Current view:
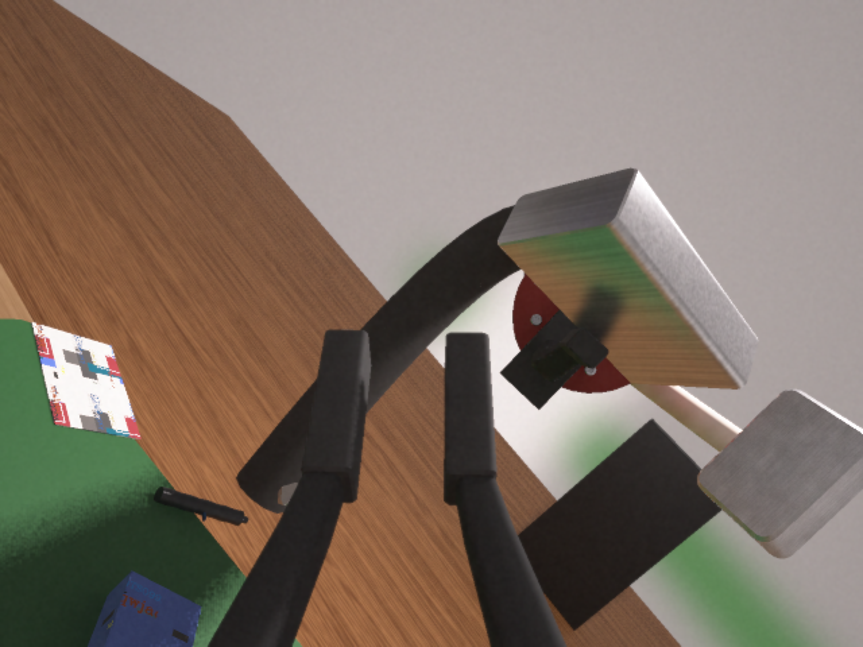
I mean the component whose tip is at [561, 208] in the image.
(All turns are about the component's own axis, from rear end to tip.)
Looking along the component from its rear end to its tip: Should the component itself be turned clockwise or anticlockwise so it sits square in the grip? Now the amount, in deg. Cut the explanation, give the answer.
30° anticlockwise
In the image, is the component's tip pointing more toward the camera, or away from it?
Toward
